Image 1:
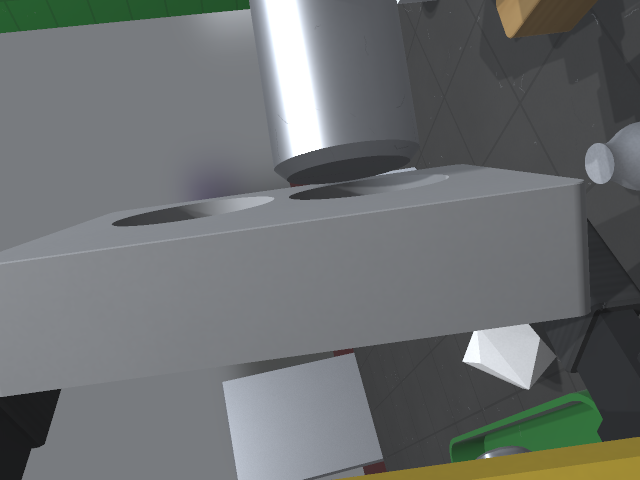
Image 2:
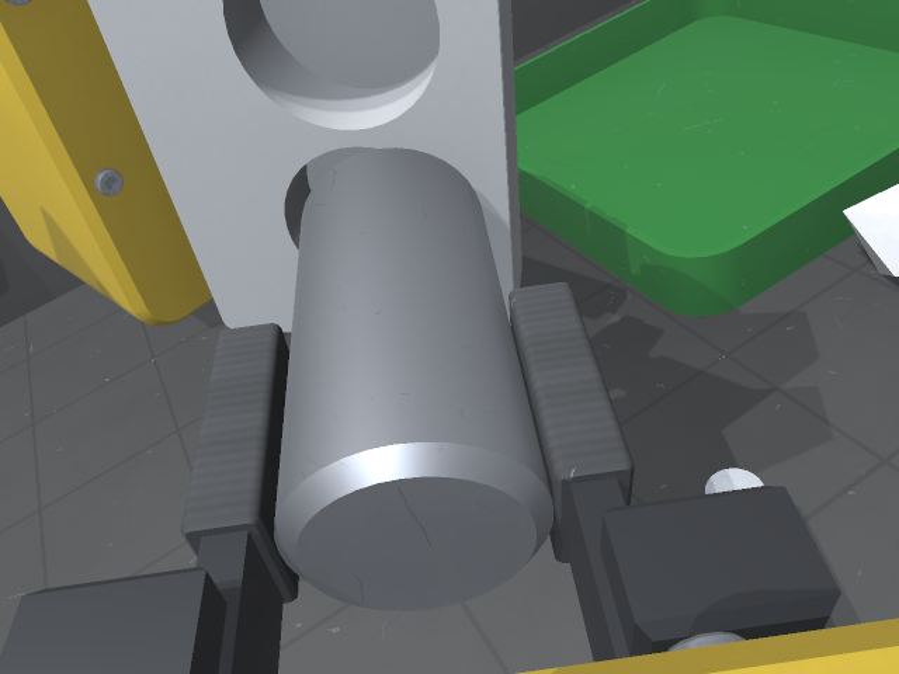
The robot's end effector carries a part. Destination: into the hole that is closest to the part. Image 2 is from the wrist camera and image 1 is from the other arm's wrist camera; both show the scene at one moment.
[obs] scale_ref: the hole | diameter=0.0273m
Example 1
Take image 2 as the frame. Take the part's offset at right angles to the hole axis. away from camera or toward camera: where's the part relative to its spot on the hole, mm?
toward camera, 4.2 mm
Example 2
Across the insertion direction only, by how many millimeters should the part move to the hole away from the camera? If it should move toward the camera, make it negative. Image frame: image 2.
+4.2 mm
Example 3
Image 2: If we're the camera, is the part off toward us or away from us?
toward us
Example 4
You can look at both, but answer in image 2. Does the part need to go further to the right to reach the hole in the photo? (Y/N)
N
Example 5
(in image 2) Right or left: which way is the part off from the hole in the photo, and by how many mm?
Right, 2.7 mm
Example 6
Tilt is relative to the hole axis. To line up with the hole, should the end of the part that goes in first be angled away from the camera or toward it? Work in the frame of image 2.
toward
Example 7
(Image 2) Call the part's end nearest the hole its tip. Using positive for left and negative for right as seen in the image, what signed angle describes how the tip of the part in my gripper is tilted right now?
12°
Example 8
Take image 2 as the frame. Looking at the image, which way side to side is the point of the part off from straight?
Left
